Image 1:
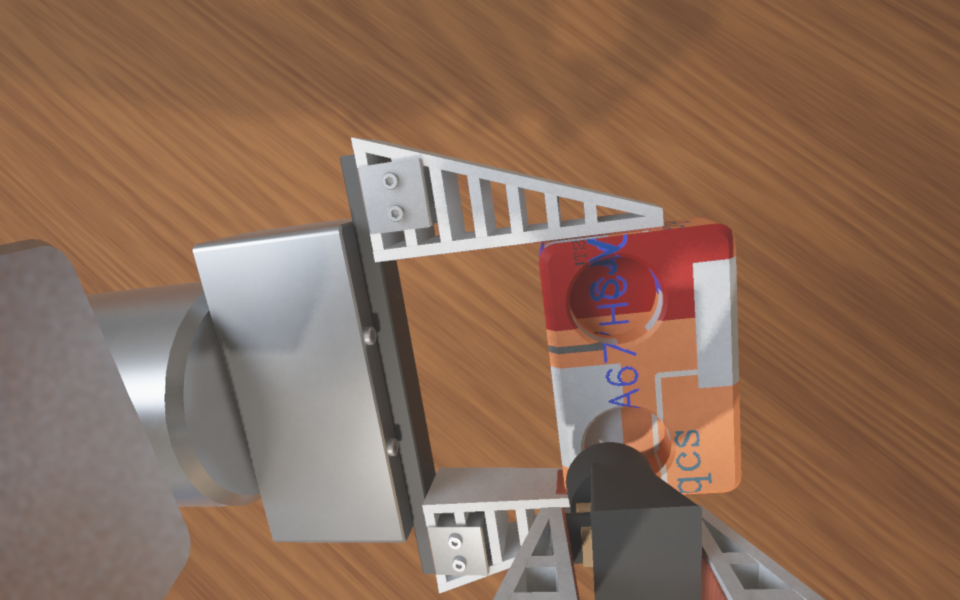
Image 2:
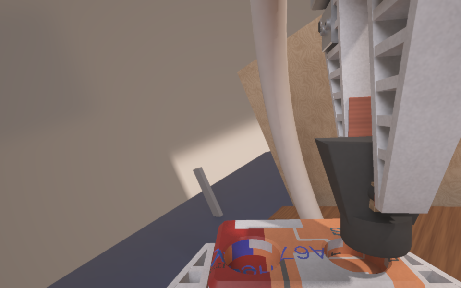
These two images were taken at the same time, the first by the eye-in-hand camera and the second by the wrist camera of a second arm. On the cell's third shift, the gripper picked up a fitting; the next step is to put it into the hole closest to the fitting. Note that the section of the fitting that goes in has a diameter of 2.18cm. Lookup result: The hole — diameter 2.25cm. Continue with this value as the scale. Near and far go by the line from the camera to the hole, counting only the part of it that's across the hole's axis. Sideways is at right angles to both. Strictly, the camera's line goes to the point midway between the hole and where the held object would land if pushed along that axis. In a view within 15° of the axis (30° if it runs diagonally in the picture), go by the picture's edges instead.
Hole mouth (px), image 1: (628, 447)
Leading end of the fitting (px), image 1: (608, 479)
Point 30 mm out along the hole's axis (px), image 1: (650, 523)
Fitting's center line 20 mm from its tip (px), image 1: (626, 533)
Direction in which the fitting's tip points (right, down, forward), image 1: [0.05, -0.24, 0.97]
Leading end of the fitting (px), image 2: (373, 241)
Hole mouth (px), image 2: (354, 251)
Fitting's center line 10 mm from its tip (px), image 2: (374, 214)
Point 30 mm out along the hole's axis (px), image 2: (358, 178)
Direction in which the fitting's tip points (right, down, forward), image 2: [0.05, 0.99, 0.12]
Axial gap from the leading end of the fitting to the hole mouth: 8 mm
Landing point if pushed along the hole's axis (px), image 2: (372, 262)
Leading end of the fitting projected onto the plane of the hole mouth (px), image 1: (604, 460)
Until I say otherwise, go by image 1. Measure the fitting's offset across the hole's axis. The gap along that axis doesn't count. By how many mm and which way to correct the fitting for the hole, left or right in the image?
7 mm right
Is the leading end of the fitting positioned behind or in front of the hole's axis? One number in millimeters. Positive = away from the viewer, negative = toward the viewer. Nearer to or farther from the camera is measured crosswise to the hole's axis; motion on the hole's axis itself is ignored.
3
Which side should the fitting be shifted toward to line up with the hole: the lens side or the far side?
the lens side
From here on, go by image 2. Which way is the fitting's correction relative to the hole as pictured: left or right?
Left
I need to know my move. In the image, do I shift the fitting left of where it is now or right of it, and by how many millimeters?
Left of it, 6 mm
